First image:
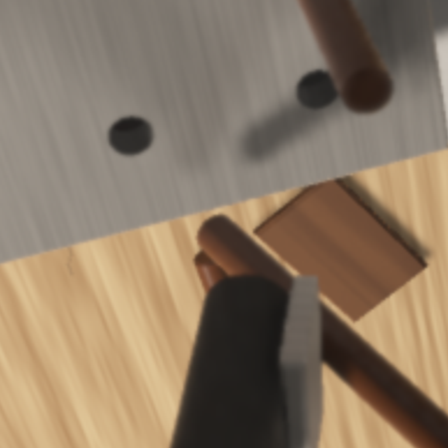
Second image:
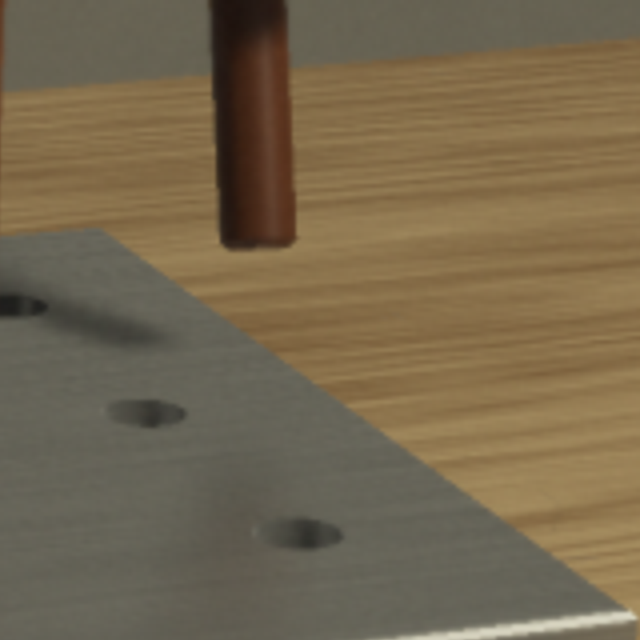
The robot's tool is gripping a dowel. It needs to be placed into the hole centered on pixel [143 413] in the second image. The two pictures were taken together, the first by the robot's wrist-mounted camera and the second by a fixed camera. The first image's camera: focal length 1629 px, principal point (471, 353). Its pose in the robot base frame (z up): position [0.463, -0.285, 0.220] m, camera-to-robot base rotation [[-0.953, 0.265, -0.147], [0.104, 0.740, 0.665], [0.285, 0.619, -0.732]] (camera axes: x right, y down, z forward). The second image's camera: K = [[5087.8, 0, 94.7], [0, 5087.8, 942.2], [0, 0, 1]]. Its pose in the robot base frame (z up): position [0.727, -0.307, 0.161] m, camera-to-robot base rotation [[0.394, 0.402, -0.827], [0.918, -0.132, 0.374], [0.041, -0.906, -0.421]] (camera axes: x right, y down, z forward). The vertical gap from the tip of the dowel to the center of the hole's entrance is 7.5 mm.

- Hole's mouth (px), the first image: (131, 136)
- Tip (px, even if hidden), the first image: (212, 230)
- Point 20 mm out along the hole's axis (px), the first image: (157, 238)
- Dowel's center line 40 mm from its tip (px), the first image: (427, 428)
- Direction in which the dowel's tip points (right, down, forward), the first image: [-0.61, -0.53, 0.59]
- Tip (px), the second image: (258, 248)
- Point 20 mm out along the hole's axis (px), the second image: (159, 83)
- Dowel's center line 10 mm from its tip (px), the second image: (251, 81)
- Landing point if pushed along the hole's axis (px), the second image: (251, 367)
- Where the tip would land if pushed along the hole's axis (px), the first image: (201, 193)
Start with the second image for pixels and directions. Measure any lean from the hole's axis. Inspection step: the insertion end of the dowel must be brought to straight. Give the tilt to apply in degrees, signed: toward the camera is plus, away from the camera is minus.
-21°
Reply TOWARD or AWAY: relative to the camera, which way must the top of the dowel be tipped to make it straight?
TOWARD
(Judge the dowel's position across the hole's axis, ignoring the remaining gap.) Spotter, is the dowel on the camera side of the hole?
No
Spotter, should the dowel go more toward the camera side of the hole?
Yes
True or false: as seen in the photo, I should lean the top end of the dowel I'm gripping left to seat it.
False
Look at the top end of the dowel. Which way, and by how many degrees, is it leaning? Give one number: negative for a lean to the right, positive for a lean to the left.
+6°
